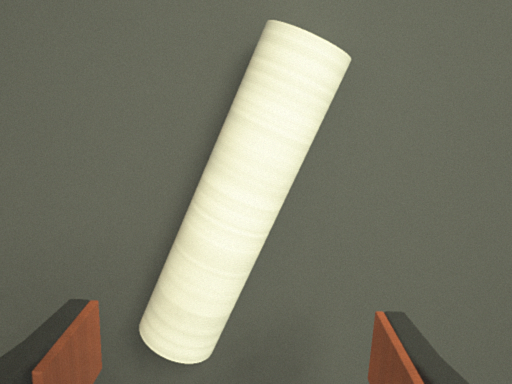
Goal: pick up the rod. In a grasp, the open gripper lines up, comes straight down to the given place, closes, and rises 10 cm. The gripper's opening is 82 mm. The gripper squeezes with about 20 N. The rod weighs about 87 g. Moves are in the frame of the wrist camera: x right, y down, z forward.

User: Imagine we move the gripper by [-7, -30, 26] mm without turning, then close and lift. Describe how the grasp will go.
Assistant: It slips out of the fingers as they lift.

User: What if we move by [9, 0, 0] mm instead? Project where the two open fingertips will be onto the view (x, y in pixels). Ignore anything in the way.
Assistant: [131, 334] and [401, 345]
